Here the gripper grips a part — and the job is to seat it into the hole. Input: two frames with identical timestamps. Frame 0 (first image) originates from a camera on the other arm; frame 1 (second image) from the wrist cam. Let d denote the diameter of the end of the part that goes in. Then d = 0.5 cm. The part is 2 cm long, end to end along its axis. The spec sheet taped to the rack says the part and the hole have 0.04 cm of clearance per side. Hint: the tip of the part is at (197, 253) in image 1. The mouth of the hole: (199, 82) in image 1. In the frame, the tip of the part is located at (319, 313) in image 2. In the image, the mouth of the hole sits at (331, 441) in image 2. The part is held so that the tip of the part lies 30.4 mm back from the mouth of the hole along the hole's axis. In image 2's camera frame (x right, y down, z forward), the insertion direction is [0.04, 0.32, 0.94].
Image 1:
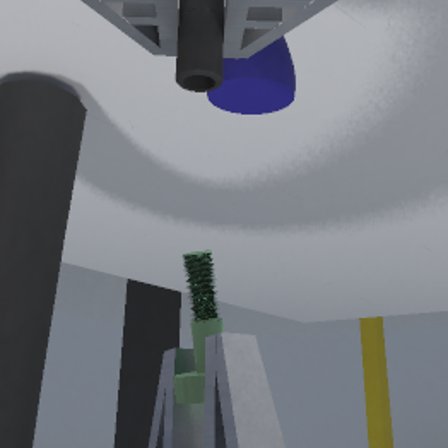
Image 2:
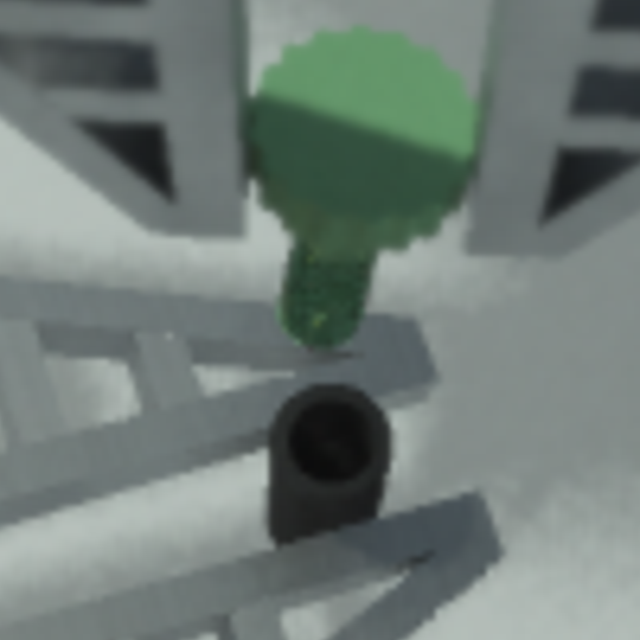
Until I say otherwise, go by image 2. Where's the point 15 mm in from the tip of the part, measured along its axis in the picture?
(352, 176)
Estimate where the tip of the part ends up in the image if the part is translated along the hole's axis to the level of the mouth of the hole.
(306, 440)
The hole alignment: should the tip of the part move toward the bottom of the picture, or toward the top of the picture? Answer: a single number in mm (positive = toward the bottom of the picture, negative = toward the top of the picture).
0
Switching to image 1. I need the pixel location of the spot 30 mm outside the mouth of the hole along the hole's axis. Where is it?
(193, 252)
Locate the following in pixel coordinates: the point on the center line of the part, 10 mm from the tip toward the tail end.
(206, 321)
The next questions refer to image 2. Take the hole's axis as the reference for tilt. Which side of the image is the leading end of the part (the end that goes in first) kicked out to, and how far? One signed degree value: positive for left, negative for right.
5.4°
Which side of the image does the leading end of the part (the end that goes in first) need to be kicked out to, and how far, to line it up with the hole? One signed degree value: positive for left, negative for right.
-5.4°
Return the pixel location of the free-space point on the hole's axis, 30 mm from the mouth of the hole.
(348, 317)
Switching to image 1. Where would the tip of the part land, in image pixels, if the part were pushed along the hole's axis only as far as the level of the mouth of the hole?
(202, 78)
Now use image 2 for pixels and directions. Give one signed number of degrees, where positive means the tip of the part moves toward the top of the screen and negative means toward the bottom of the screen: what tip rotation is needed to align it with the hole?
12.2
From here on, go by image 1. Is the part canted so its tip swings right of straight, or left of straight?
Left
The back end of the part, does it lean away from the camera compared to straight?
Yes
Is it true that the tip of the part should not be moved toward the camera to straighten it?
Yes
